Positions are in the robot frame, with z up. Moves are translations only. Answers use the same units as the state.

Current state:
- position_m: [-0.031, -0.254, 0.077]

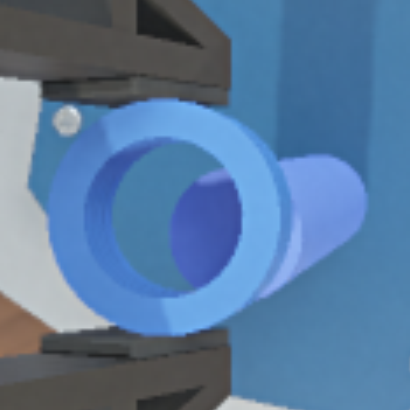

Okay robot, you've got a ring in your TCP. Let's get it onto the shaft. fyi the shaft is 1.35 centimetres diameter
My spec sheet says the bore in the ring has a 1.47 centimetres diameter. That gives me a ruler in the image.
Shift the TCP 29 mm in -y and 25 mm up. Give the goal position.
[-0.031, -0.283, 0.102]
